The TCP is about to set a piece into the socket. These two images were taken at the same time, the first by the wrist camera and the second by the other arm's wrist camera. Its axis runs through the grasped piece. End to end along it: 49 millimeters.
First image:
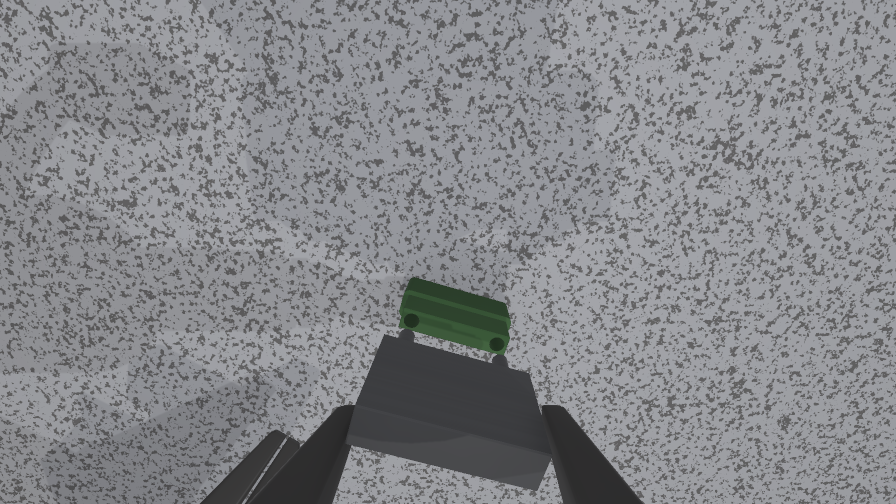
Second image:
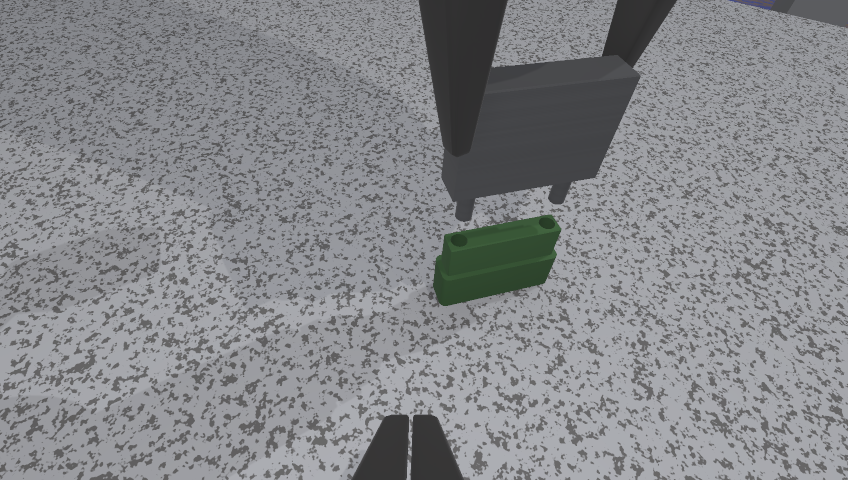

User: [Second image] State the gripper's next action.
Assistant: It's lined up and straight, so guide it straight in.
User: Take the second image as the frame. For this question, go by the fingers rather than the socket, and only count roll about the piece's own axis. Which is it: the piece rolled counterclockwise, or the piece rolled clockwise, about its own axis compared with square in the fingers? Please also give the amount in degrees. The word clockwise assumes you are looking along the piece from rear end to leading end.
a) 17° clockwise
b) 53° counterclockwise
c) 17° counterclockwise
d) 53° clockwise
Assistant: a
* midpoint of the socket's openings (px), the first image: (454, 332)
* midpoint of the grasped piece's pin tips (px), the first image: (453, 348)
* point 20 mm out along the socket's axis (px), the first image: (453, 359)
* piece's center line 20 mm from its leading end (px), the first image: (452, 379)
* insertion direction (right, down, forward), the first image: [0.00, -0.25, 0.97]
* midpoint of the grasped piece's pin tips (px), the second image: (510, 208)
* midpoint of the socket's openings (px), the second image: (504, 231)
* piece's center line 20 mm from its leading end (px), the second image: (523, 162)
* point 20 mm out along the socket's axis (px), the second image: (515, 190)
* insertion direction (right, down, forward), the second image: [-0.05, 0.66, 0.75]
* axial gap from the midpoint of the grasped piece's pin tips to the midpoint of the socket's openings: 11.9 mm
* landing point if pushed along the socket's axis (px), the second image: (504, 231)
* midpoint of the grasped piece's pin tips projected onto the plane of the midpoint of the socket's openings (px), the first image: (454, 332)
